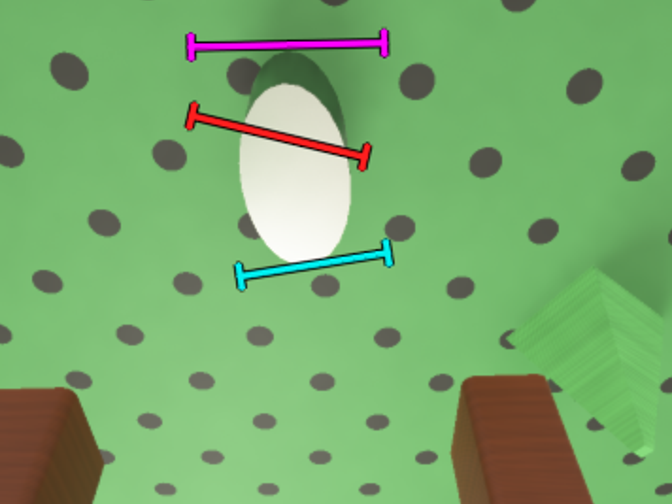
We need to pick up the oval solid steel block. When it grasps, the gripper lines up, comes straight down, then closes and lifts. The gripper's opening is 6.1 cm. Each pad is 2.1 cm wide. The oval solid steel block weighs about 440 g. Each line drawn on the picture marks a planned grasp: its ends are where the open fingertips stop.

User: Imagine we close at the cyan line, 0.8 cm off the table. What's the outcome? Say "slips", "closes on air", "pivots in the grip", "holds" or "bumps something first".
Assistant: closes on air
